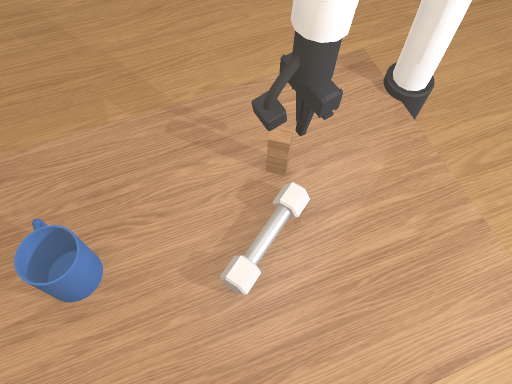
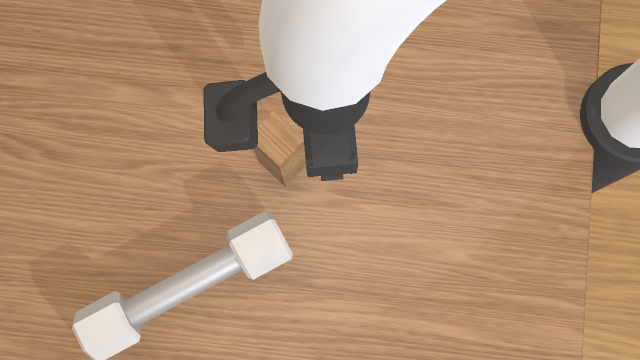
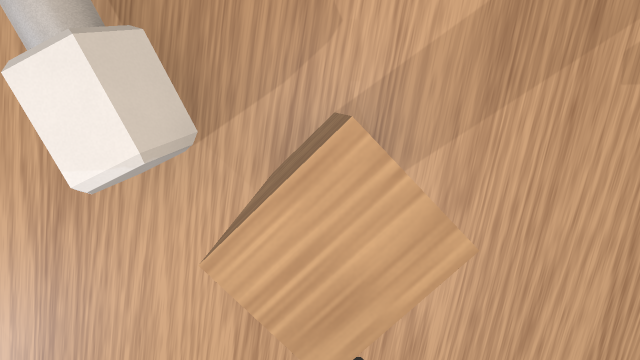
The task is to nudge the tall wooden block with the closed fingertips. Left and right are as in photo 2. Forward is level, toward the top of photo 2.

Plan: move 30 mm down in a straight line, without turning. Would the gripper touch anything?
No
